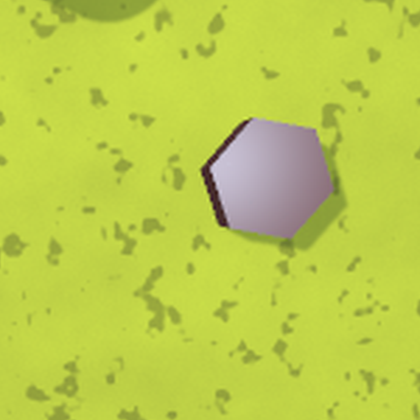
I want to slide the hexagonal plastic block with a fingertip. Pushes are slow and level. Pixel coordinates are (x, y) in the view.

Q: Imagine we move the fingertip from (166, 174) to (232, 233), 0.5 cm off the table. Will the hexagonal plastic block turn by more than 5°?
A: Yes.
